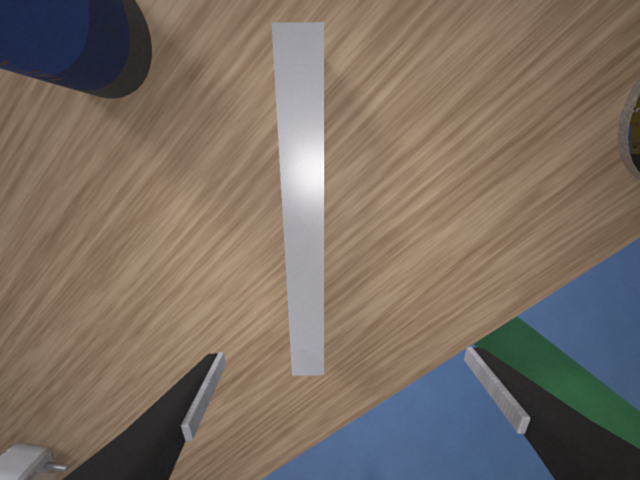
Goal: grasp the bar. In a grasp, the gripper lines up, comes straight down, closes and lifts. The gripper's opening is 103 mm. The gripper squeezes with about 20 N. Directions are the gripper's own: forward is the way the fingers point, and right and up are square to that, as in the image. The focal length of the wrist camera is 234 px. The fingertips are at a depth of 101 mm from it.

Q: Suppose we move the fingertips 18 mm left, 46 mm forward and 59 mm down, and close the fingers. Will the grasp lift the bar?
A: No

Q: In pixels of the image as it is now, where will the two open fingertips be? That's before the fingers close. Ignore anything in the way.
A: [236, 372] and [384, 369]

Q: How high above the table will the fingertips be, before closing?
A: 19 mm

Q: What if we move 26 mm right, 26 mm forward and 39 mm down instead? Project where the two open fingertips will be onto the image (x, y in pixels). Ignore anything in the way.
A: [296, 374] and [471, 371]

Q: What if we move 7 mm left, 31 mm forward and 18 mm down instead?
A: [237, 341] and [415, 337]

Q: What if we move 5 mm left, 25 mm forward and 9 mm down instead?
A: [236, 335] and [425, 331]

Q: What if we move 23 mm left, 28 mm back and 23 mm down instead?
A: [137, 475] and [434, 469]

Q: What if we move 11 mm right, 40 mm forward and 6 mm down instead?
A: [269, 312] and [441, 309]

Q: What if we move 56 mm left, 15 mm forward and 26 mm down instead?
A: [136, 376] and [332, 372]

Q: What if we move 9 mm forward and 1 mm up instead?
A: [232, 342] and [453, 337]
